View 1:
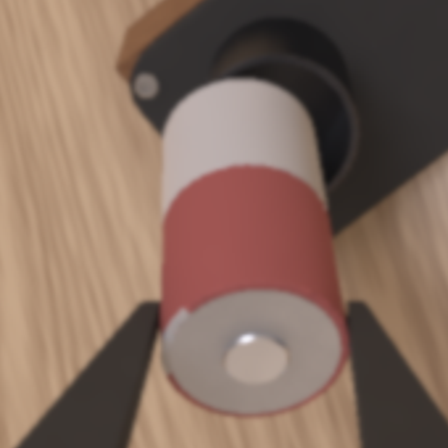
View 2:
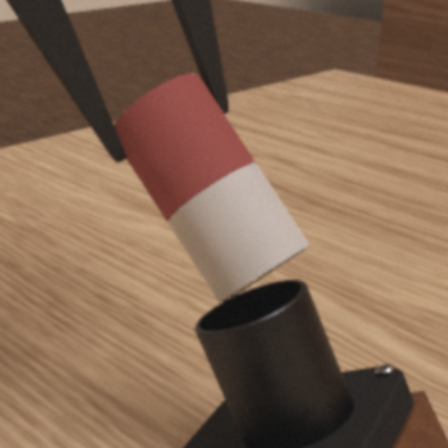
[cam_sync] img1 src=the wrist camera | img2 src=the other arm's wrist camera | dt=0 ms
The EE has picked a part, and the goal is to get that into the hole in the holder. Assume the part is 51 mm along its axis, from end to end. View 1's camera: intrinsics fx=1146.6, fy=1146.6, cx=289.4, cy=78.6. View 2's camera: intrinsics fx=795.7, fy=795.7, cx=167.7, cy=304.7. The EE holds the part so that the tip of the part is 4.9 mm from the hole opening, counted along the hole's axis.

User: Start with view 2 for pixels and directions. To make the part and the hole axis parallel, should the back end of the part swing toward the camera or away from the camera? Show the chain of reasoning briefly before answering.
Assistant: If it were straight, the part would be seen about 76° from end-on
It's seen about 91° from end-on
Its back end leans 91 - 76 = 15° away from the camera, so its leading end points toward the camera
=> toward

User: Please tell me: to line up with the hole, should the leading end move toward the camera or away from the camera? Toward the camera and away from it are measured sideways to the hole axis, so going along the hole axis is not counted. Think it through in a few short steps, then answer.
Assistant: View 2: leading end at (265,275), hole at (249,305)
View 1: leading end at (238,141), hole at (276,134)
Let g be the gap along the axis, d the offset away from view 2's camera, and s the offset to the right in view 2
s ≈ 6.2 mm
In view 2 it looks 5.2 mm out along the axis: 0.96 g + 0.27 d = 5.2
In view 1 it looks 1.5 mm out along the axis: 0.3 g + 0.91 d - 0.27 s = 1.5
Solving: g = 4.9 mm, d = 1.9 mm
=> toward

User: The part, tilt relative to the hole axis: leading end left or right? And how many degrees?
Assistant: right, 10°
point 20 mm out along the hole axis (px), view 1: (275,172)
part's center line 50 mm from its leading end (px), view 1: (255,354)
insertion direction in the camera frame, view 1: [0.00, -0.25, 0.97]
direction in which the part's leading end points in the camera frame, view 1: [-0.08, -0.53, 0.84]
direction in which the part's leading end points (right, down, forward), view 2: [0.54, 0.84, -0.05]
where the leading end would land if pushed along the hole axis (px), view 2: (272,293)
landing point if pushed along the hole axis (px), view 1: (239,133)

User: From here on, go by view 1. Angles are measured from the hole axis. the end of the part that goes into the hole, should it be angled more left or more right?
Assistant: right
